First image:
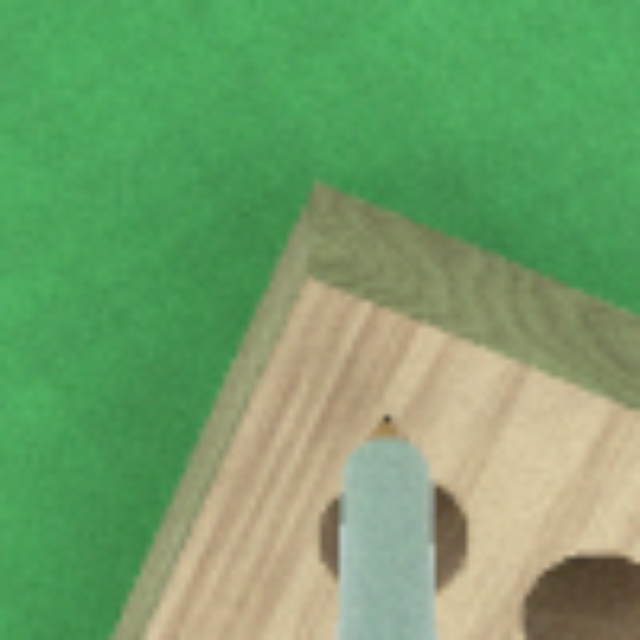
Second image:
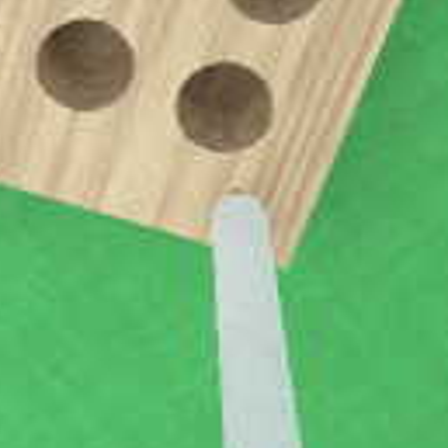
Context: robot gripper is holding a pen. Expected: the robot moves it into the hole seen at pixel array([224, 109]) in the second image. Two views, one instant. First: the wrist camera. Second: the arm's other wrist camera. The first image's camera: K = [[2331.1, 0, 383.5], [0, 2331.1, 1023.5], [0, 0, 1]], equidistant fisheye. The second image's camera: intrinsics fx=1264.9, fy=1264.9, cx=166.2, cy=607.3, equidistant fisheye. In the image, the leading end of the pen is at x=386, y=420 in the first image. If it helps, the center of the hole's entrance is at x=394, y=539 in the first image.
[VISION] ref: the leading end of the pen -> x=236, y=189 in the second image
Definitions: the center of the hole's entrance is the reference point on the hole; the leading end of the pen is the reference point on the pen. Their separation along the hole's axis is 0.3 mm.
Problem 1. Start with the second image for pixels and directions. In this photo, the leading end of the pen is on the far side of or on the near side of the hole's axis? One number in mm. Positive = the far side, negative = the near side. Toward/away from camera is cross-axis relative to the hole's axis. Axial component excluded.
+11.9
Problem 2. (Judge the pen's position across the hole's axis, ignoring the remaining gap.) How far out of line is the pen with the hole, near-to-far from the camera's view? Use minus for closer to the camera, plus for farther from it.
+11.9 mm
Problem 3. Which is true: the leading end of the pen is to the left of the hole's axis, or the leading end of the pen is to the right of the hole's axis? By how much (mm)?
Right, 0.4 mm
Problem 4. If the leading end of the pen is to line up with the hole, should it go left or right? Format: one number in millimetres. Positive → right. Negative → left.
-0.4
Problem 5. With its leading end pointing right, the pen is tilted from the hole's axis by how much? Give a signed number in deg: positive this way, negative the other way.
0
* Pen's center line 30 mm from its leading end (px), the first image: x=386, y=593
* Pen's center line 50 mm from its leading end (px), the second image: x=253, y=363
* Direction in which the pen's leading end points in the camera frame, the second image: [0.01, -0.65, 0.76]
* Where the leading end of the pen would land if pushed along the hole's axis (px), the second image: x=235, y=188
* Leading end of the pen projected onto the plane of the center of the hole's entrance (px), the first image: x=386, y=418
